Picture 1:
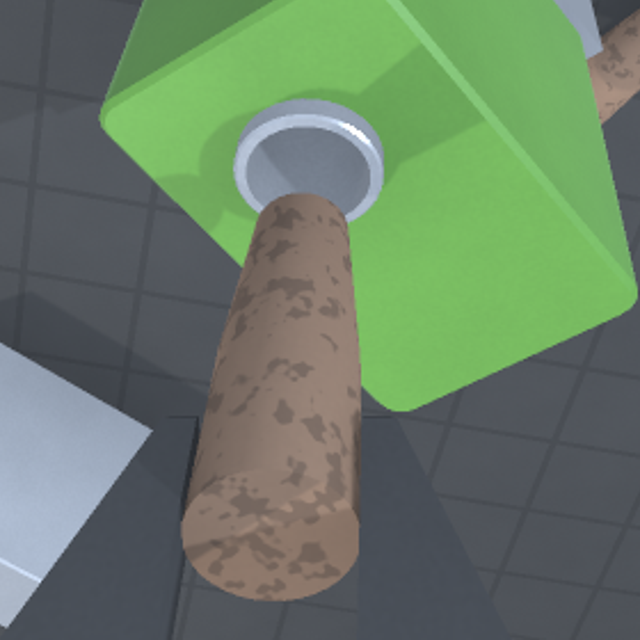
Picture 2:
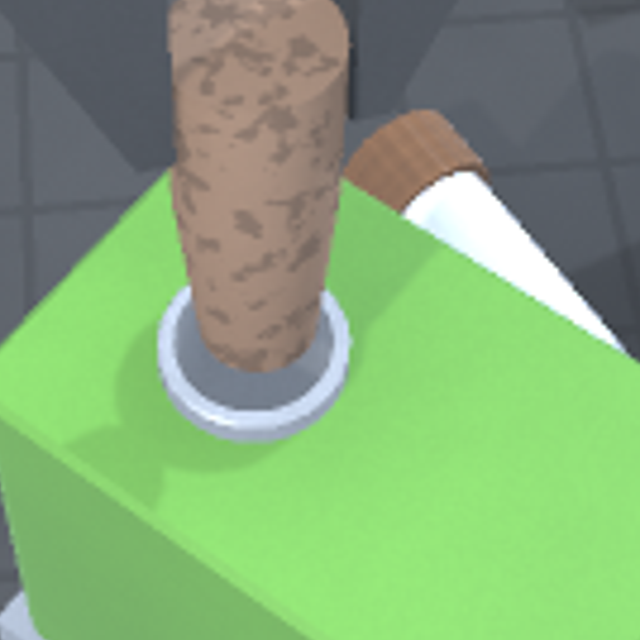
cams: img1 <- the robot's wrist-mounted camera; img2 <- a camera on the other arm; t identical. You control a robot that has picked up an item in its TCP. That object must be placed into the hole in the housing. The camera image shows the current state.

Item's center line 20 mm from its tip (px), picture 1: [289, 358]
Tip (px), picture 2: [257, 323]
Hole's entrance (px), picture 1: [308, 176]
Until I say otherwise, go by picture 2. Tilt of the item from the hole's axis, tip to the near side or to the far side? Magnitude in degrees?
6° to the near side
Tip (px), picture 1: [302, 231]
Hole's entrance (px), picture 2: [253, 340]
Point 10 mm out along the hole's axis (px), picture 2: [252, 288]
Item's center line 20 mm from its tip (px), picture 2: [255, 193]
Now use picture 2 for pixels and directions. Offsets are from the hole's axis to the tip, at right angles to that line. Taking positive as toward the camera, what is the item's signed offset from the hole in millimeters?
+2 mm
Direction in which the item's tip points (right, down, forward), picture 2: [0.00, 0.66, 0.75]
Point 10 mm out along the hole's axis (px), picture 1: [300, 234]
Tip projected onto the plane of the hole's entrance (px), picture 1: [307, 189]
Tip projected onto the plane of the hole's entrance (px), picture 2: [258, 359]
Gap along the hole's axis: 7 mm
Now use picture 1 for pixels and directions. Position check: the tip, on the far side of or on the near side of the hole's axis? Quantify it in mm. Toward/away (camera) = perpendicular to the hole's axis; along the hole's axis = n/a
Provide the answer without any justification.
2 mm to the far side
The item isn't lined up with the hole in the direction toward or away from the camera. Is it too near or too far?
Too far
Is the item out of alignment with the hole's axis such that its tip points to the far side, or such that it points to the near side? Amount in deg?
6° to the far side
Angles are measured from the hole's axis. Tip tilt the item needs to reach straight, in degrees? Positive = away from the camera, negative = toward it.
-6°
